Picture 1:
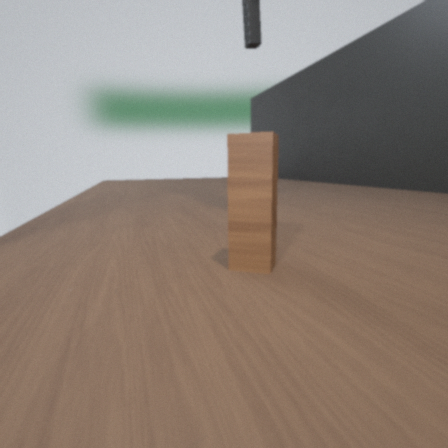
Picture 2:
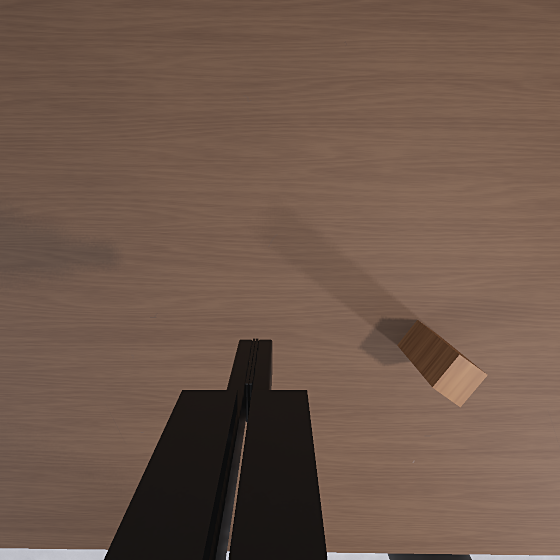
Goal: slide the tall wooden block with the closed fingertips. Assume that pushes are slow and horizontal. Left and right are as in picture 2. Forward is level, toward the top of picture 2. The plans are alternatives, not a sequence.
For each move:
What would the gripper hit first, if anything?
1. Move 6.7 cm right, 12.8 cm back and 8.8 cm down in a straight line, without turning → Nothing
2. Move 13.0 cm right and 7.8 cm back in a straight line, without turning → Nothing
